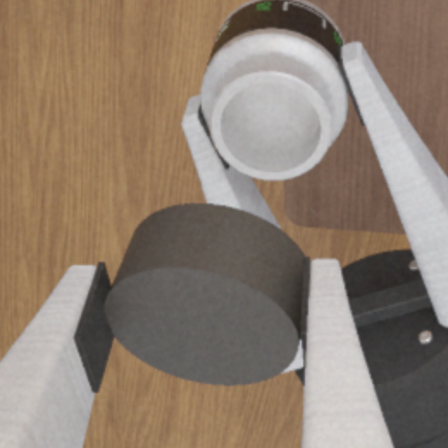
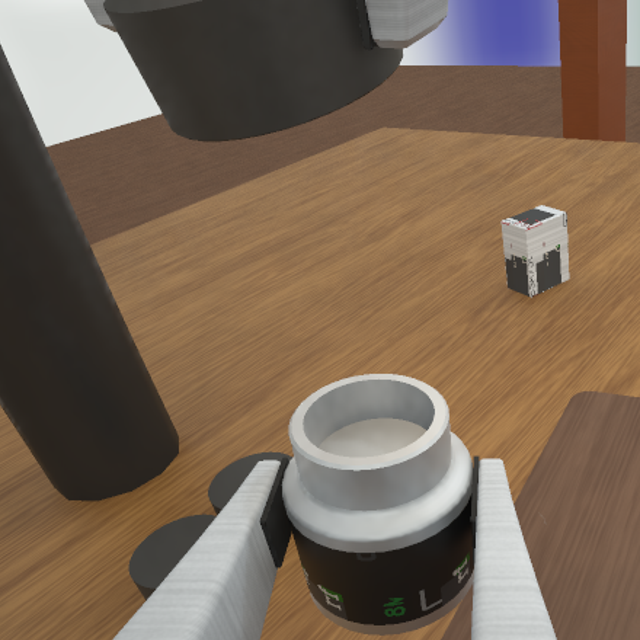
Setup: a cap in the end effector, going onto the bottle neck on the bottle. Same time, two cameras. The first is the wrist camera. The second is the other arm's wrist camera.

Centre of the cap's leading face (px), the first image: (221, 266)
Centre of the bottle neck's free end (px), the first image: (270, 129)
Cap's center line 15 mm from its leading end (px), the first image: (204, 323)
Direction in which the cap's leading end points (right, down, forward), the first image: [0.11, -0.72, 0.68]
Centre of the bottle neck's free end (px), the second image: (369, 415)
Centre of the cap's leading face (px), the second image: (287, 84)
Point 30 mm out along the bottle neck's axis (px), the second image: (349, 288)
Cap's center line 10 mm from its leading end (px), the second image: (259, 16)
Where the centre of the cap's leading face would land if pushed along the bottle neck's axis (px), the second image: (347, 406)
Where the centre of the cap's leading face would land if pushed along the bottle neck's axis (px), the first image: (248, 125)
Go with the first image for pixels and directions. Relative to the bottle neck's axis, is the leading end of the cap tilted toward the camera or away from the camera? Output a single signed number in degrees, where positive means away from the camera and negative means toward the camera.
-13
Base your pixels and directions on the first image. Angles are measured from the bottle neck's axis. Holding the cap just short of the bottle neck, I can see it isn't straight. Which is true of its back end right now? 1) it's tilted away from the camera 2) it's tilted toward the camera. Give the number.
1
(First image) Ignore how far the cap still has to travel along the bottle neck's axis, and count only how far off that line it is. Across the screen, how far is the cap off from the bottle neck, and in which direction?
6.3 mm to the left
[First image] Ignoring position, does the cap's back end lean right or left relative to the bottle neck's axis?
Left
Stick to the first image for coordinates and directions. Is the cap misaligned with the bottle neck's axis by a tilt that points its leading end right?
Yes
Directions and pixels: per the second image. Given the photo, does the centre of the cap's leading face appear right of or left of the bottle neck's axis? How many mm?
Left, 4.4 mm
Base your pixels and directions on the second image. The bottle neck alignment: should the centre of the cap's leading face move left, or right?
Right
